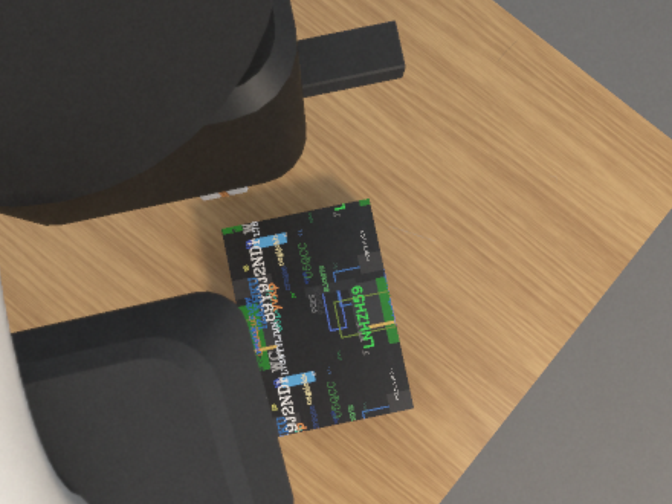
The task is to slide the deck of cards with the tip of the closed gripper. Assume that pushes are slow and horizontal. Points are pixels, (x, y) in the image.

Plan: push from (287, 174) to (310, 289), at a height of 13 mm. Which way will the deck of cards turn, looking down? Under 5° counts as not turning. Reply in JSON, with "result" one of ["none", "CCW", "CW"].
{"result": "none"}
